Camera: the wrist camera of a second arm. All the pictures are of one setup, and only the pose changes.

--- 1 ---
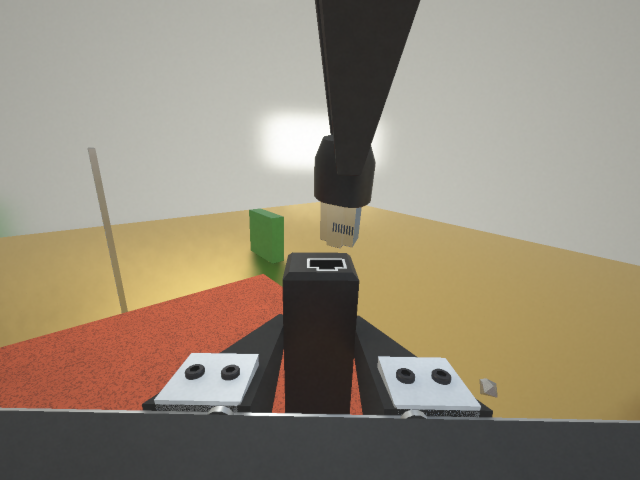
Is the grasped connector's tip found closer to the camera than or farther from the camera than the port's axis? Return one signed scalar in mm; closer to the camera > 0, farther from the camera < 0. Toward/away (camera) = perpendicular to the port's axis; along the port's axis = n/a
2.4

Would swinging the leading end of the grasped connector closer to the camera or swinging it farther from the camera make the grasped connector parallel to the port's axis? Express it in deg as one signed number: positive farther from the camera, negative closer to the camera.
-14

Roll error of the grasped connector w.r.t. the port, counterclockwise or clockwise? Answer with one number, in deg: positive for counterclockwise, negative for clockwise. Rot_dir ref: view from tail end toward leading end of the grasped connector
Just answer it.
-25

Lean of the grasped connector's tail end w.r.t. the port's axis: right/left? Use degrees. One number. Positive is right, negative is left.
1

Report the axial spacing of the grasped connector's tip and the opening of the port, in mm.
10.1 mm

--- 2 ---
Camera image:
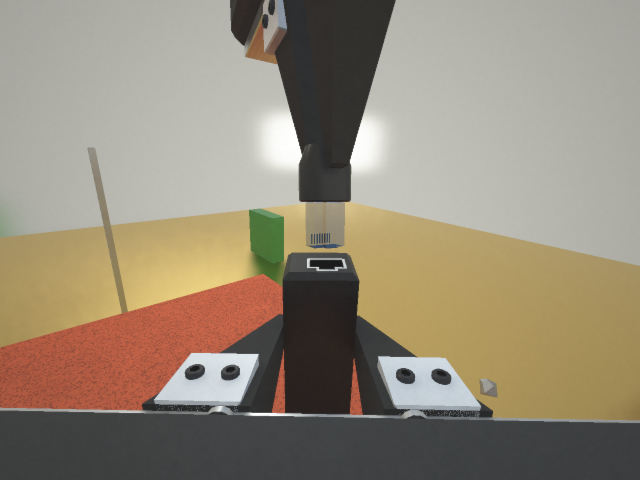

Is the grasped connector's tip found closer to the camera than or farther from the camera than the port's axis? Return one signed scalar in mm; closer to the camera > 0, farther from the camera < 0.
2.7

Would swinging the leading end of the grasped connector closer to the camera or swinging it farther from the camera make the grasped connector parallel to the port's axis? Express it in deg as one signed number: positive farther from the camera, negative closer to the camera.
11

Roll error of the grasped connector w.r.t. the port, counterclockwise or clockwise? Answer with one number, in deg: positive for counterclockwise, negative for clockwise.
24

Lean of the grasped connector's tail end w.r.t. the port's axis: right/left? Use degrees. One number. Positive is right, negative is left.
-2

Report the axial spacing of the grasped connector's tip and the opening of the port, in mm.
7.6 mm

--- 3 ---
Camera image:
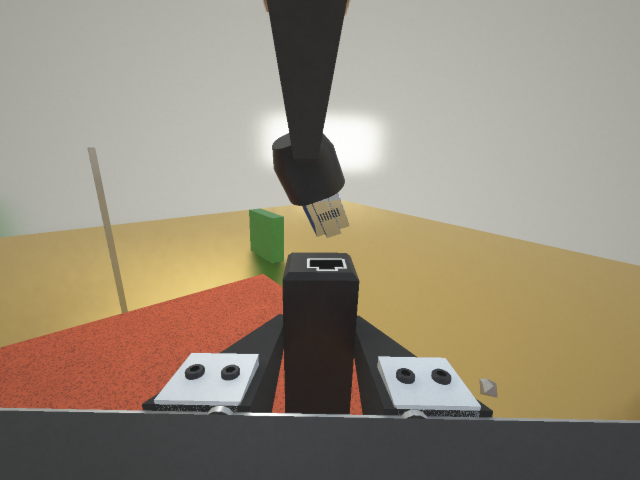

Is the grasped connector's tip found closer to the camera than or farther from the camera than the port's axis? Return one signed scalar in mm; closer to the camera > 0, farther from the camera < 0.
0.9

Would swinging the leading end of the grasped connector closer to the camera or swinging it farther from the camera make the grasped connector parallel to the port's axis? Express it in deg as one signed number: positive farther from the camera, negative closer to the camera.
-27

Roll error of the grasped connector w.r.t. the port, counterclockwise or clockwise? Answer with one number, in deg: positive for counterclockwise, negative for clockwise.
1

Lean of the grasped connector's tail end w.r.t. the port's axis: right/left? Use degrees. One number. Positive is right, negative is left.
-19

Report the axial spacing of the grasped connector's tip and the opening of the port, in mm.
14.3 mm

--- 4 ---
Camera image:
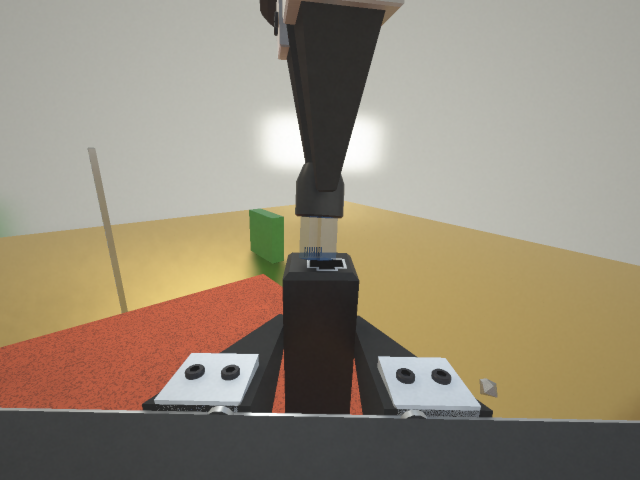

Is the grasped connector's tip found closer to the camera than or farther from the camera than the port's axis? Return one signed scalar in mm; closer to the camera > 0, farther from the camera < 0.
0.2

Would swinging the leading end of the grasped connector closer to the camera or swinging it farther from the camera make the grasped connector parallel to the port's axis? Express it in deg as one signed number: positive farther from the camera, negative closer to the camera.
16

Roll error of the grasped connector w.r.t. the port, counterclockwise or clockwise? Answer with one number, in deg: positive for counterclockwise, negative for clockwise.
30

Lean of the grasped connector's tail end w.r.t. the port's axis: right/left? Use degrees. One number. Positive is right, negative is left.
1

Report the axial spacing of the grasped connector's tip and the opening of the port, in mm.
1.7 mm

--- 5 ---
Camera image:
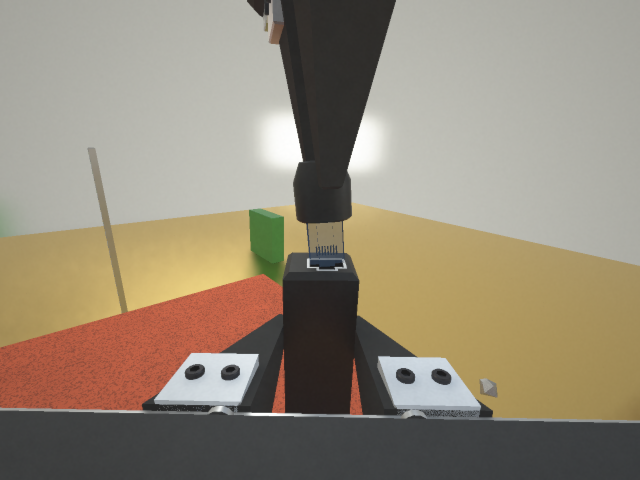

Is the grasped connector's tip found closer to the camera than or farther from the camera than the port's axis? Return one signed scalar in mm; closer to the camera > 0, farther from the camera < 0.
4.4

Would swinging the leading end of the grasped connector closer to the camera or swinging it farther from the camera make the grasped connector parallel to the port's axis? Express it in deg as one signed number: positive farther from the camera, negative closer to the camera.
-2

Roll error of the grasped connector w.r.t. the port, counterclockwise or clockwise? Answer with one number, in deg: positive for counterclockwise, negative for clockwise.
-2

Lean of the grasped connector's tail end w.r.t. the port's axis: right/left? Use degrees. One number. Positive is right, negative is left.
-5

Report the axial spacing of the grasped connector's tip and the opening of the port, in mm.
3.0 mm

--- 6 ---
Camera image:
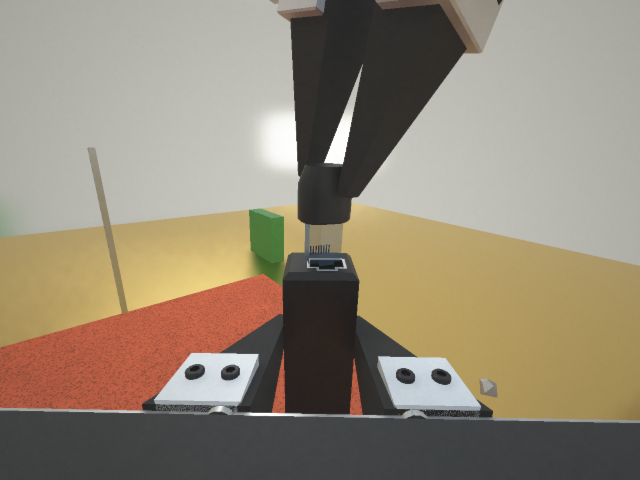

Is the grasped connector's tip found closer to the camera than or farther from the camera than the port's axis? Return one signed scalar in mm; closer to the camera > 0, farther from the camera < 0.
0.1

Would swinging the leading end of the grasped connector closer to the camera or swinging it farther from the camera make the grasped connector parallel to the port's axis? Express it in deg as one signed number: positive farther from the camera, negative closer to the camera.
-4

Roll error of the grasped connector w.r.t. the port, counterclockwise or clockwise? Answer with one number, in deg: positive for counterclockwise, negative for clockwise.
15

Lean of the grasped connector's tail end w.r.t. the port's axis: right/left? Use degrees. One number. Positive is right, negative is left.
1

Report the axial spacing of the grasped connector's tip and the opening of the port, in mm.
1.7 mm

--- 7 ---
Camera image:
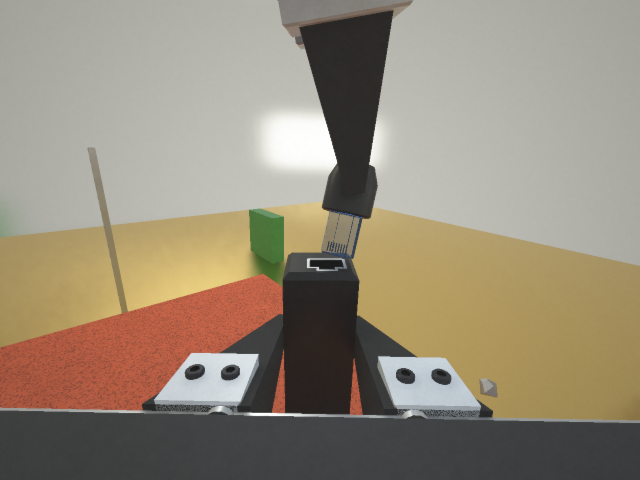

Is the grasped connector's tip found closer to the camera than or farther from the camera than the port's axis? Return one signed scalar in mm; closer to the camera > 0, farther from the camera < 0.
-1.4

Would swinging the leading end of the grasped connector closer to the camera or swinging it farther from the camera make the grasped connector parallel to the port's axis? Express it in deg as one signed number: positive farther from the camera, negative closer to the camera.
16

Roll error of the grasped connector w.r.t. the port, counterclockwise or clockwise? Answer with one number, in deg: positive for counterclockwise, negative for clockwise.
-2

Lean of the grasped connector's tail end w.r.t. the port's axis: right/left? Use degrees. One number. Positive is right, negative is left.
10

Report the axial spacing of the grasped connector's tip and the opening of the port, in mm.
3.0 mm

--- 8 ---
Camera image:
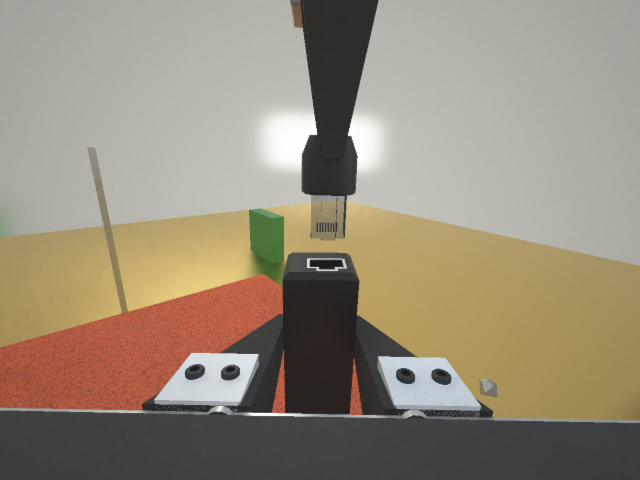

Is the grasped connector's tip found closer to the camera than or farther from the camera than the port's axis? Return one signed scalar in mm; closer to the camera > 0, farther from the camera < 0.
0.0

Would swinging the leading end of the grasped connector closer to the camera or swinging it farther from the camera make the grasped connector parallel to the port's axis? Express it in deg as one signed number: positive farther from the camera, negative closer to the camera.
0

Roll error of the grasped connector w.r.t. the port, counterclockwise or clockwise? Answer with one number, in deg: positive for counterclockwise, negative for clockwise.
0

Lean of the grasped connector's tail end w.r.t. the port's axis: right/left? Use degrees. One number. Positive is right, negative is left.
0

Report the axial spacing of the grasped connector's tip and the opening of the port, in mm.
10.4 mm
